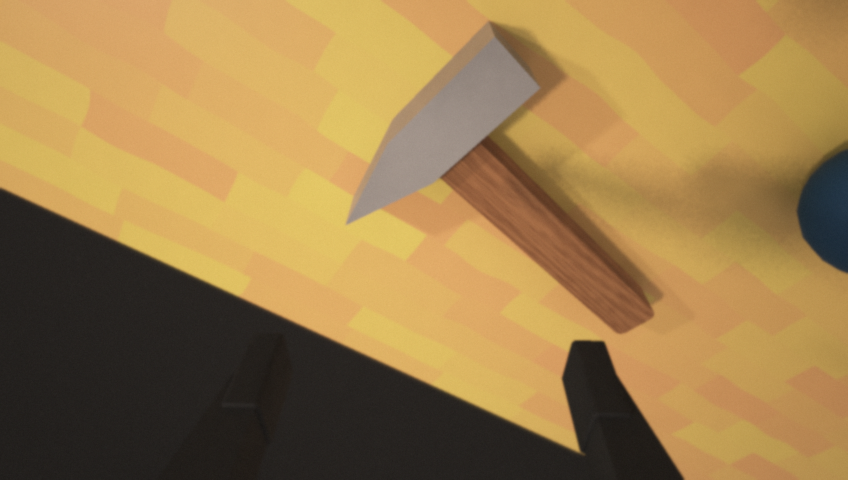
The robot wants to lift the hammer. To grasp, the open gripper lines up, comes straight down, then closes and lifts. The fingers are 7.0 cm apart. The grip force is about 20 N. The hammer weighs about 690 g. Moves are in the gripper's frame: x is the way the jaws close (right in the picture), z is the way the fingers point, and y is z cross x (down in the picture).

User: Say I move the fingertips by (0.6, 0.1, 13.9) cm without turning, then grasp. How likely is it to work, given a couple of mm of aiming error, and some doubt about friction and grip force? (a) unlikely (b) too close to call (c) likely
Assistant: b

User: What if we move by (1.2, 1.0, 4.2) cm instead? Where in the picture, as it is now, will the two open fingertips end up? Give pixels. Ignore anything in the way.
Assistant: (360, 276) and (569, 280)
